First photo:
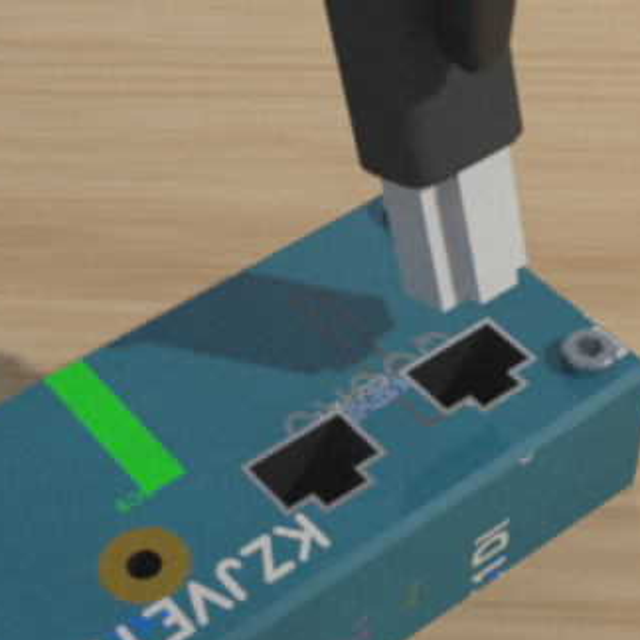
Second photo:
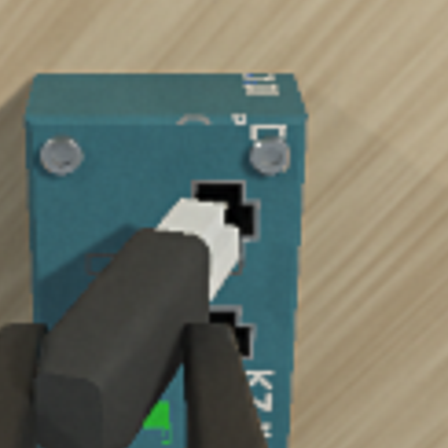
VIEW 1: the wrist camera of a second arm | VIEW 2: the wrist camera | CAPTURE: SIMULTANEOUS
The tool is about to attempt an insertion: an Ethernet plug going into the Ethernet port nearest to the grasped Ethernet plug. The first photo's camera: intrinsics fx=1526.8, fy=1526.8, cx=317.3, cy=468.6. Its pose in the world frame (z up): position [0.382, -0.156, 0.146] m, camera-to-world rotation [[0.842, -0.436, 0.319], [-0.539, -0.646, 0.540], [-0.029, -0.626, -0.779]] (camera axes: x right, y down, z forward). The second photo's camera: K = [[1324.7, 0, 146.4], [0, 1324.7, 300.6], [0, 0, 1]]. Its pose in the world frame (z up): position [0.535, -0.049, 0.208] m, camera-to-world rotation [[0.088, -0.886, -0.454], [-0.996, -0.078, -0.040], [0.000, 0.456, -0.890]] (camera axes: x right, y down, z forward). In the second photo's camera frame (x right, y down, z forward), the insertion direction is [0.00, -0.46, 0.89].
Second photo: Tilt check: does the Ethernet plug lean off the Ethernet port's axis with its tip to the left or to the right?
Right

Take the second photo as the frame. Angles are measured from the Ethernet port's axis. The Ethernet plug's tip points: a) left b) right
b

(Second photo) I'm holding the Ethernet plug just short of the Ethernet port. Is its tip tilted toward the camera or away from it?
Away from the camera.

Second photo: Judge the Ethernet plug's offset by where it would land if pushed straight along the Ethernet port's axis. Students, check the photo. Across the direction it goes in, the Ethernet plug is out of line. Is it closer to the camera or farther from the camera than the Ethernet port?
Closer

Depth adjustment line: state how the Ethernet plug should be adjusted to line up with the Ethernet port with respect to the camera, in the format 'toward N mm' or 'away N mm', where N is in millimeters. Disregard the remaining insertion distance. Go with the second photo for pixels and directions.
away 1.9 mm
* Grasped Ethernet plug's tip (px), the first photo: (466, 280)
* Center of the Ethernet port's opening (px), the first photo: (467, 365)
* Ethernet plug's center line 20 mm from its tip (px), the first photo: (433, 106)
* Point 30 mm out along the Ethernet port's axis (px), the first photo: (482, 151)
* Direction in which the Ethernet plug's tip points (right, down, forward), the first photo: [0.22, 0.79, 0.57]
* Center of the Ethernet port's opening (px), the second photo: (217, 220)
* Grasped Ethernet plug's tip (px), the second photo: (202, 237)
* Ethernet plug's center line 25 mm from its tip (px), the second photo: (147, 311)
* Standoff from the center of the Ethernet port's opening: 10.0 mm
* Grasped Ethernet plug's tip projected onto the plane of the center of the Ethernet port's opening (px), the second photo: (200, 210)
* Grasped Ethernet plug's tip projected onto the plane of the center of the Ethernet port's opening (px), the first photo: (461, 344)
